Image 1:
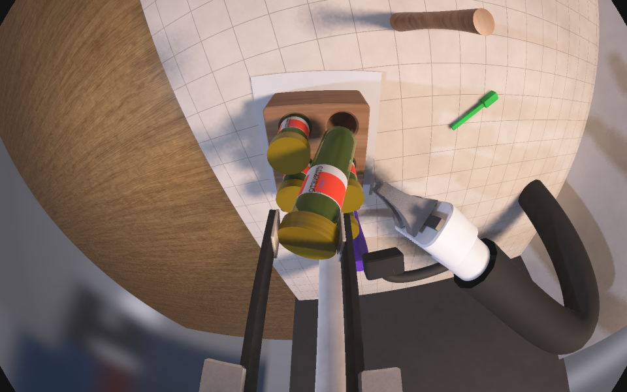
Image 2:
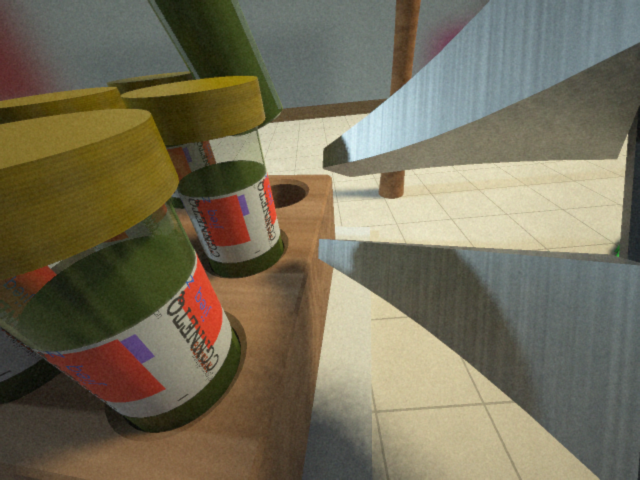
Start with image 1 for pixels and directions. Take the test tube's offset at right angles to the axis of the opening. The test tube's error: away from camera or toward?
Toward the camera.
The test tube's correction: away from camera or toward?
Away from the camera.
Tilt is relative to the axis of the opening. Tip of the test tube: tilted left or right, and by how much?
Right by 16°
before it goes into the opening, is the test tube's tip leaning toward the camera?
yes
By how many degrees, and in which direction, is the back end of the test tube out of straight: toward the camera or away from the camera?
5°, away from the camera
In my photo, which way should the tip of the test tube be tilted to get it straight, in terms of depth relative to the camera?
Away from the camera
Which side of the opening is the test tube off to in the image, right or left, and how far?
Left, 4 mm
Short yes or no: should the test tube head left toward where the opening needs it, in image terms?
No
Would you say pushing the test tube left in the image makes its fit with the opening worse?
Yes
